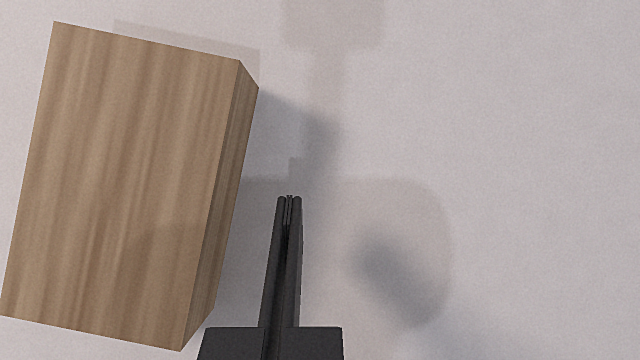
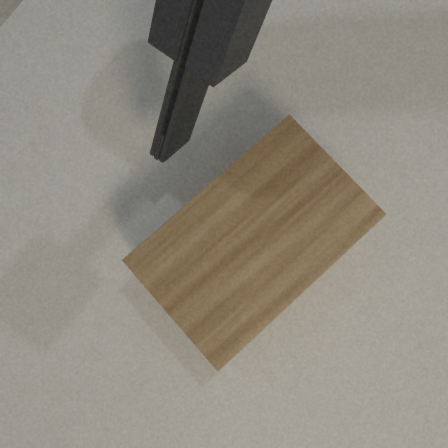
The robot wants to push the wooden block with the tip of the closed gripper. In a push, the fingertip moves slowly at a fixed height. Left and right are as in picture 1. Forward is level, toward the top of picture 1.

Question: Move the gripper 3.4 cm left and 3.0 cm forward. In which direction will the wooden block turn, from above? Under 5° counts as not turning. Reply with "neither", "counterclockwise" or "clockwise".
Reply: counterclockwise

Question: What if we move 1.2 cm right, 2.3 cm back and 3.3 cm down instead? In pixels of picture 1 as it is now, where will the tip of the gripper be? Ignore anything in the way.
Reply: (323, 261)

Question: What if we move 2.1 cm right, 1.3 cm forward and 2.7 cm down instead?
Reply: (343, 182)

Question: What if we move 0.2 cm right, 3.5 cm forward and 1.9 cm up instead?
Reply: (294, 116)

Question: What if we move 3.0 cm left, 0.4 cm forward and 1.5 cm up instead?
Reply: (196, 214)

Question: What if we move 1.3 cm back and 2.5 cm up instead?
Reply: (284, 276)

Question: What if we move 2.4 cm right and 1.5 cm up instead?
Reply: (360, 226)
